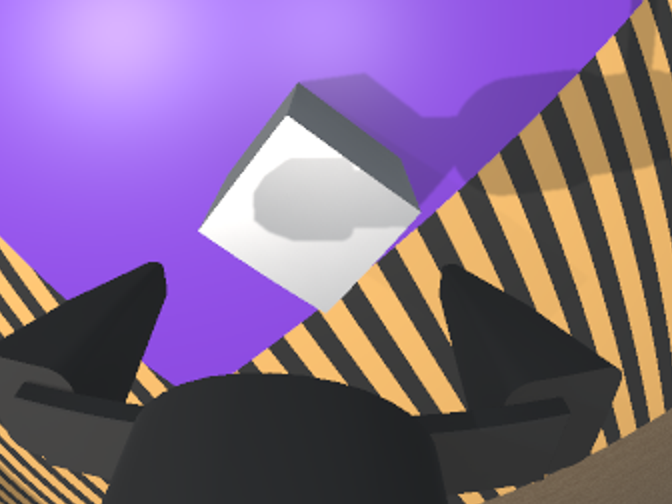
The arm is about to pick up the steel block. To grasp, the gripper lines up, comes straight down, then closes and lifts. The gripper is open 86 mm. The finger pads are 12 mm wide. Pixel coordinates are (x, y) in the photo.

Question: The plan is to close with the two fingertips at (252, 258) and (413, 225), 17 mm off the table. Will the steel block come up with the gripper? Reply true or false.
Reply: false
